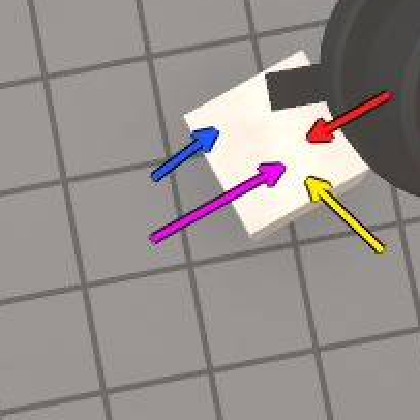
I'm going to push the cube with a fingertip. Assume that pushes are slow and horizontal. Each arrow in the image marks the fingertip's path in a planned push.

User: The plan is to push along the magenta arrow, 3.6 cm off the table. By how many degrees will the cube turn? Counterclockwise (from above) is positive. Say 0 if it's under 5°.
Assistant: 17
